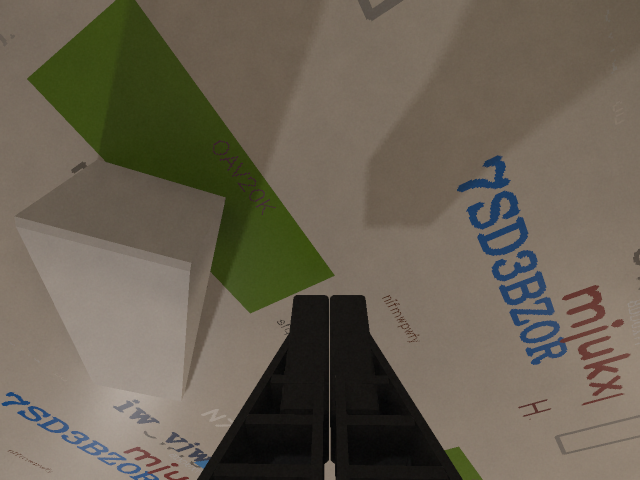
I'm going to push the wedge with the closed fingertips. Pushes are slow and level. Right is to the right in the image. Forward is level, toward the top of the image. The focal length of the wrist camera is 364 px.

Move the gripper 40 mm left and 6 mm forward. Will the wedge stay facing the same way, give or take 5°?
No.
